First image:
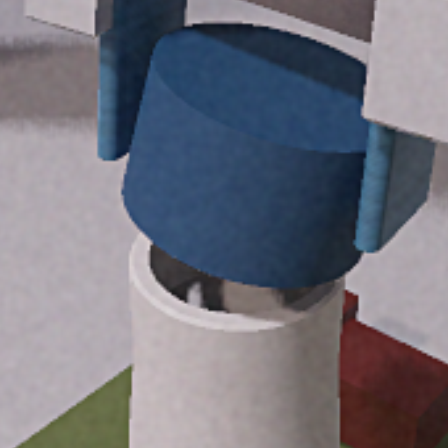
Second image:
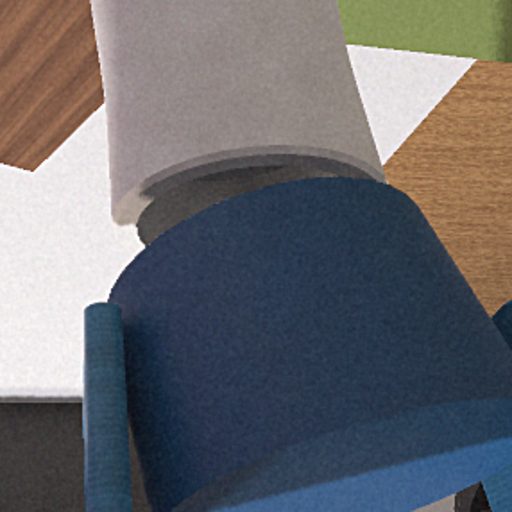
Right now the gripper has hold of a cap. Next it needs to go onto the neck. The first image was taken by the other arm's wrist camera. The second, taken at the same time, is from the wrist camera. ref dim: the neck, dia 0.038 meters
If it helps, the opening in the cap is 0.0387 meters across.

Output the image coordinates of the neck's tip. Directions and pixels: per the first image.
(237, 256)

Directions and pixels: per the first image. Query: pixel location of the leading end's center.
(244, 212)

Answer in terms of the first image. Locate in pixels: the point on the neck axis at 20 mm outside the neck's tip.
(240, 159)

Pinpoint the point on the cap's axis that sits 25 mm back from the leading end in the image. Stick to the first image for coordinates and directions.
(282, 84)

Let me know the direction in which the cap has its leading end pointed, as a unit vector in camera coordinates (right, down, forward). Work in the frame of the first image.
[-0.27, 0.83, 0.48]

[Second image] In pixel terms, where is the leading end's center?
(264, 280)

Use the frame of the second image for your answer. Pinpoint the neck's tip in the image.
(247, 222)

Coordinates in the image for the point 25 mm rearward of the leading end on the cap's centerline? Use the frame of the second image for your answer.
(348, 484)

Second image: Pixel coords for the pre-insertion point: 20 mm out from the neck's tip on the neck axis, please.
(273, 370)

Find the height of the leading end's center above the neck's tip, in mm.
9 mm

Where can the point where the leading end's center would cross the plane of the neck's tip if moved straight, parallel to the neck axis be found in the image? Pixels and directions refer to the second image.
(253, 219)

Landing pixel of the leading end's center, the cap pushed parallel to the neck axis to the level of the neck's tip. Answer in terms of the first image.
(243, 254)

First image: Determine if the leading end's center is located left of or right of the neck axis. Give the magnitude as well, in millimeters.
Right, 1 mm

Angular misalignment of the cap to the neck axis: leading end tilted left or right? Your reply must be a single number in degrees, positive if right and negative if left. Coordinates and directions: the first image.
-13

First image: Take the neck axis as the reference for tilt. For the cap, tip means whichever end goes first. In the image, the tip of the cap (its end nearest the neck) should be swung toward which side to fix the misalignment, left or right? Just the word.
right

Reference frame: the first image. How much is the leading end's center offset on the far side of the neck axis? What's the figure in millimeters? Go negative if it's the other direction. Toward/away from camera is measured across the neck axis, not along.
1

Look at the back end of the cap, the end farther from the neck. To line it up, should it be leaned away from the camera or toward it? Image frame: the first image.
Toward it

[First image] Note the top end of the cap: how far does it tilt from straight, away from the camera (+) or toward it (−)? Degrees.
4°

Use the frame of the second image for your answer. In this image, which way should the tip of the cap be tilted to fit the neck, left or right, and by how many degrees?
Right, 11 degrees

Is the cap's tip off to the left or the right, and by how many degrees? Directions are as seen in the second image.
The left, 11°
